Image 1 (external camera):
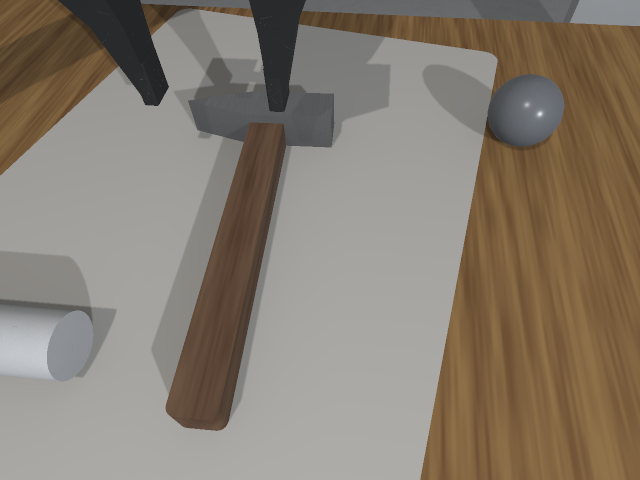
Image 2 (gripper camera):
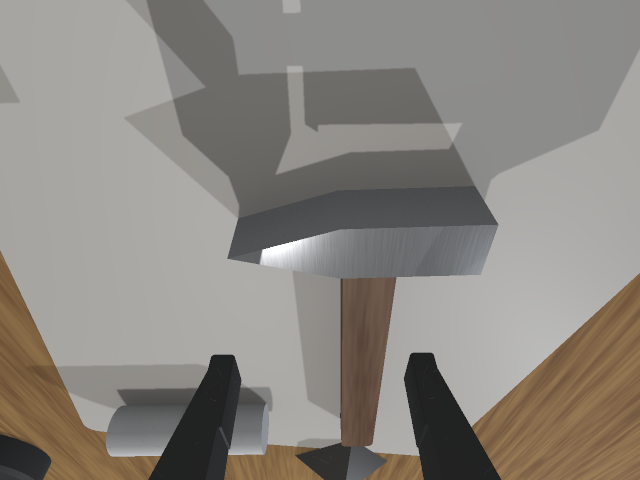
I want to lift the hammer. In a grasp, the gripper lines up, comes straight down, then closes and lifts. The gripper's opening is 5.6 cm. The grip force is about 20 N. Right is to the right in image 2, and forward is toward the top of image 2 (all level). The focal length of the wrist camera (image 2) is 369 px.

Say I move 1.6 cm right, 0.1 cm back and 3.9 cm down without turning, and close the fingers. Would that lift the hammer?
Yes.
